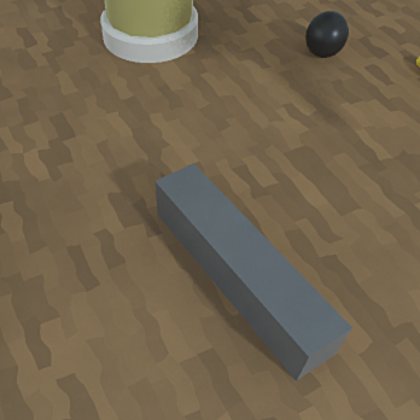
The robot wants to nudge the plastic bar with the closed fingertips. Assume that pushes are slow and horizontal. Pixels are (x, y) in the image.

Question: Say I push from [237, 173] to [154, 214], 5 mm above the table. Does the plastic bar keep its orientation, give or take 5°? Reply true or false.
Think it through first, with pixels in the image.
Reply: In the image, it goes mostly left.
The center of mass is at [240, 262]. Projected to the push's height, it's at [238, 272].
The push's line passes above the center of mass.
Pushing left, above the center of mass, turns it counterclockwise.
Answer: false
